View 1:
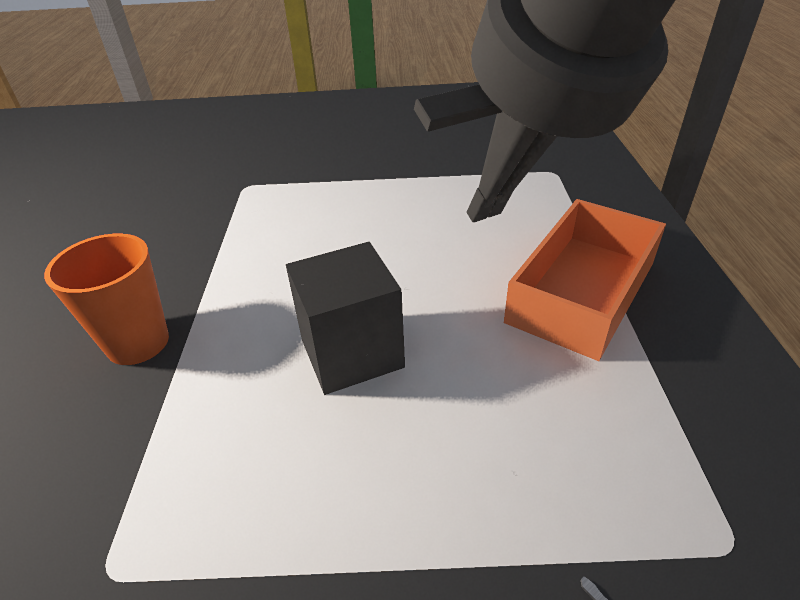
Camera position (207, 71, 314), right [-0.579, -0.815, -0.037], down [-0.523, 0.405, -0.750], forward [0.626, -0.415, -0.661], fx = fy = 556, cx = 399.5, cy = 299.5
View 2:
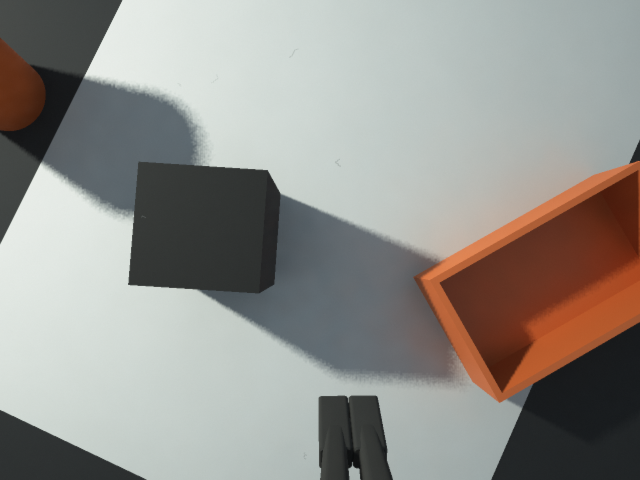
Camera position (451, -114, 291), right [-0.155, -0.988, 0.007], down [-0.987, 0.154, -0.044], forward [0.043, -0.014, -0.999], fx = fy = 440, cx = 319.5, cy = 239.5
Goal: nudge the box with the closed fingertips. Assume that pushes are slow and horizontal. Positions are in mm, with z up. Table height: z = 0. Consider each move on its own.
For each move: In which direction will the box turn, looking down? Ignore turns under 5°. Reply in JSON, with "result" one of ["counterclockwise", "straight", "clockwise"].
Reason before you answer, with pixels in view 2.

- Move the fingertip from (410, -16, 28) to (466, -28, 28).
Center of mass: (216, 232)
Path: (161, 353) to (169, 257)
Looking along the push, its line passes 29 mm left of the center of mass.
Pushing on the left turns it clockwise.
Answer: {"result": "clockwise"}

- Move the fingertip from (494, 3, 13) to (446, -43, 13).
Center of mass: (216, 232)
Path: (122, 221) to (205, 285)
Looking along the push, its line passes 33 mm right of the center of mass.
Pushing on the right turns it counterclockwise.
Answer: {"result": "counterclockwise"}
